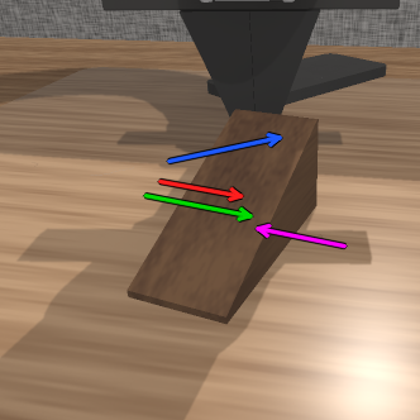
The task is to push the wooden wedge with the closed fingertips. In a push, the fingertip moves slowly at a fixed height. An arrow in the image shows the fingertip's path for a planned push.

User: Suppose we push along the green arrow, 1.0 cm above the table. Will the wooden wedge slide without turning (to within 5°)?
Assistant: No.
